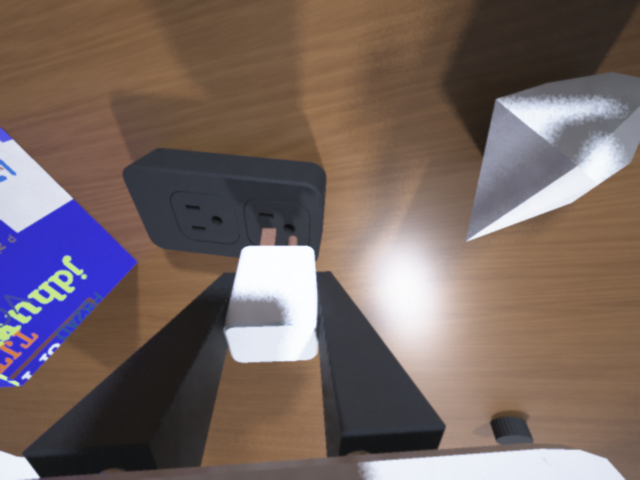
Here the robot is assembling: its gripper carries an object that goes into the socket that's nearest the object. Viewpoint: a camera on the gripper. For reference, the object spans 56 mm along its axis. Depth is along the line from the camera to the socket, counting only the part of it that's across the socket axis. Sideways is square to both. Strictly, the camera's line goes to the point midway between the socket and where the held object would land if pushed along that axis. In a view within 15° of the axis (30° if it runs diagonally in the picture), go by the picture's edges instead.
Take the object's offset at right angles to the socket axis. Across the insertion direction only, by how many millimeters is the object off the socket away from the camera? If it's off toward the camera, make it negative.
+2.9 mm
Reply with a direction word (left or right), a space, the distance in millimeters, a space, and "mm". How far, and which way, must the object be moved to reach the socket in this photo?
left 3.7 mm
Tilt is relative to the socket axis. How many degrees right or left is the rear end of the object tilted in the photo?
10° right.
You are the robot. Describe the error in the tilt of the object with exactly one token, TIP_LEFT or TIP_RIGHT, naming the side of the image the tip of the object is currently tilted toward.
TIP_LEFT
